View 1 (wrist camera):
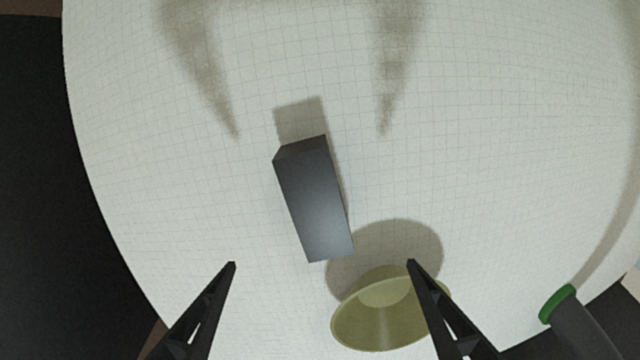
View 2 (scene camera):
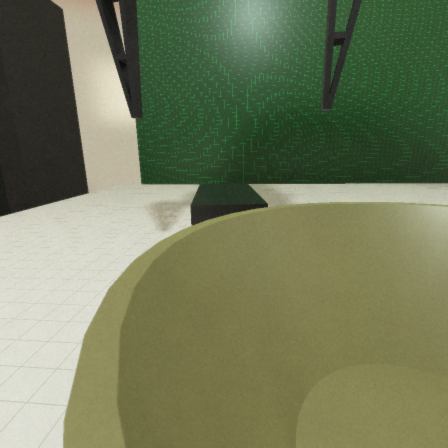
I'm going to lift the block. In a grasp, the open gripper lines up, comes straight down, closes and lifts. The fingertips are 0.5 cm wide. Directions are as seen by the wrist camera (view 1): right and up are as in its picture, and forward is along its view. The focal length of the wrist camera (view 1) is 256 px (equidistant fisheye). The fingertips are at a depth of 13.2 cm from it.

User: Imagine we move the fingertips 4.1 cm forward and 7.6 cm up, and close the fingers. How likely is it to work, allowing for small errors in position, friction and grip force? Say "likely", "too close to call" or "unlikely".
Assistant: unlikely

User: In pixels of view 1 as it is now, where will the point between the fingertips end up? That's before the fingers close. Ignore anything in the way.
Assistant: (320, 137)
